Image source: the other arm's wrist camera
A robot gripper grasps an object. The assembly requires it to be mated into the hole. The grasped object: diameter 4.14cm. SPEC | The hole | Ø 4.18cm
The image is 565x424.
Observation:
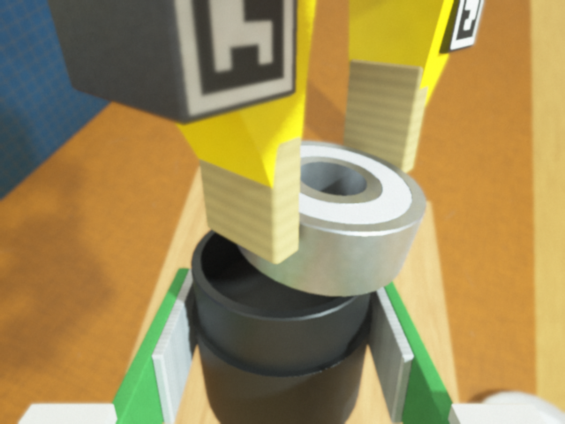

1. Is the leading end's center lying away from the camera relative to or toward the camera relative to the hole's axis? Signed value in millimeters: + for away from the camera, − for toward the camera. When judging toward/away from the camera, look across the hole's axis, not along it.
-1.6
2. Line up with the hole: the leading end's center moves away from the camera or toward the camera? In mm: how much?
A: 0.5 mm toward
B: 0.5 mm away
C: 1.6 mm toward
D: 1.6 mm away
D
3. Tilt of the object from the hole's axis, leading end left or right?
left
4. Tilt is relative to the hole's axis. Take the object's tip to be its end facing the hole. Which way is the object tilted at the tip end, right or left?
Left
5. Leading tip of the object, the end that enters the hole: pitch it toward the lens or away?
Toward the lens
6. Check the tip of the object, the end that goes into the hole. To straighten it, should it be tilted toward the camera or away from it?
Toward the camera
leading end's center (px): (319, 233)
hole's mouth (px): (282, 251)
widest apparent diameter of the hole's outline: 164 px
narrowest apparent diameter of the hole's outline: 100 px
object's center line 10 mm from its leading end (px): (327, 198)
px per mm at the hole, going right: 3.9
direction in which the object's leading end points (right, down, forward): [-0.13, 0.83, 0.54]
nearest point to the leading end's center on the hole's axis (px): (282, 228)
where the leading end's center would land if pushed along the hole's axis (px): (317, 256)
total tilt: 8.0°
